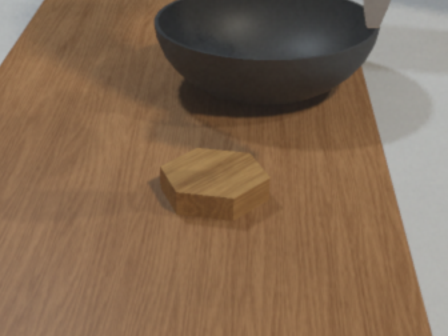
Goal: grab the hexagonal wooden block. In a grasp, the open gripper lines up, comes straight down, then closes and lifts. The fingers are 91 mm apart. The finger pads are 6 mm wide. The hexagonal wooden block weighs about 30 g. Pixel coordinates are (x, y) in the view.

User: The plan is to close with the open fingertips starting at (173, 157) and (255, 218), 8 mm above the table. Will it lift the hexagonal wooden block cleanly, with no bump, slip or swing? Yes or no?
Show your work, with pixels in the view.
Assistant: Way in: clear.
The fingers overlap it by 8 mm from their tips.
Width at the pads: 63 mm
Once gripped, the pads press on it about 15° from head-on.
Weight: about 30 g
Center of mass: (214, 182), 4 mm horizontally from the middle of where it's gripped
The pads can hold that.
Answer: Yes
